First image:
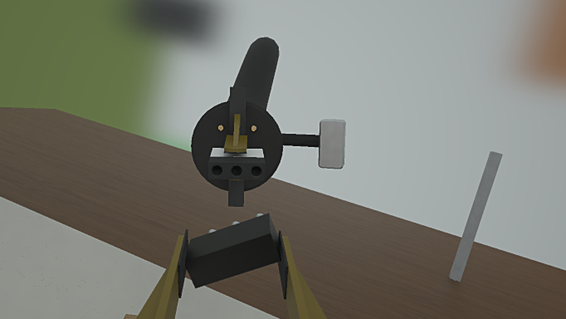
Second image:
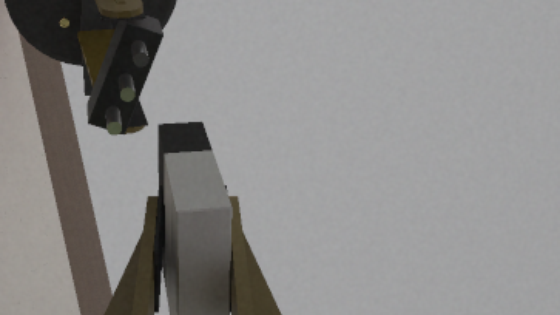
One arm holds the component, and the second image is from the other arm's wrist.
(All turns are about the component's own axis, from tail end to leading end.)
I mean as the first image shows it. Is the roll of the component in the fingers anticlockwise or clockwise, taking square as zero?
anticlockwise
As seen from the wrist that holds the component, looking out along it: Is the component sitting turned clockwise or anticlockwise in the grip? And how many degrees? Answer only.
21.9° anticlockwise
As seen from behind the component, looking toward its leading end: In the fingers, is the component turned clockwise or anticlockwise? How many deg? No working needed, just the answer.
21.9° anticlockwise
